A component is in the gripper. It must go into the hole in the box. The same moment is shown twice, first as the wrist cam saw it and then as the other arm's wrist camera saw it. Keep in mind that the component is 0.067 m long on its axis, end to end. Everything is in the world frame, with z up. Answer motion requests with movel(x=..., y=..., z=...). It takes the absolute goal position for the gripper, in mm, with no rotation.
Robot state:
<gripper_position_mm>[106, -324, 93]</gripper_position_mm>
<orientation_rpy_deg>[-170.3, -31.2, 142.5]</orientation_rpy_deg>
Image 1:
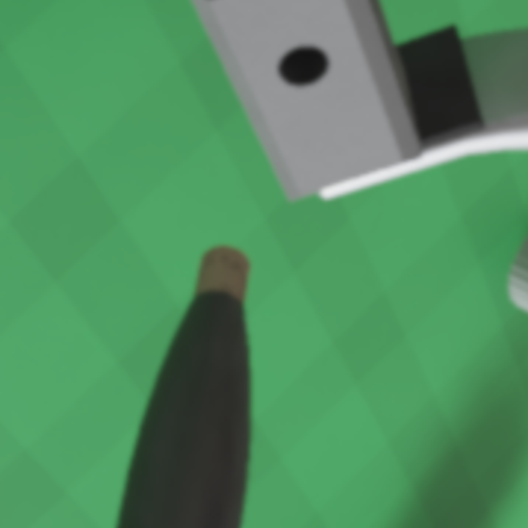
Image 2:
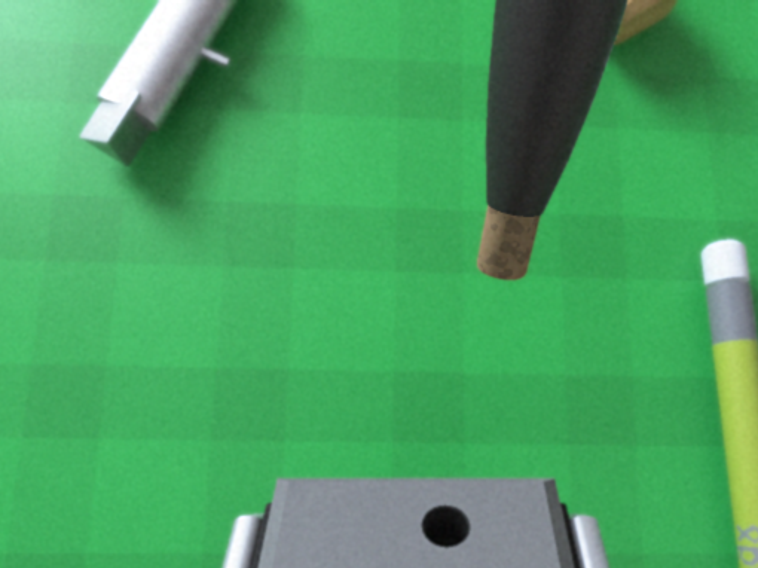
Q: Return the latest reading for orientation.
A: [-170.3, -31.2, 142.5]
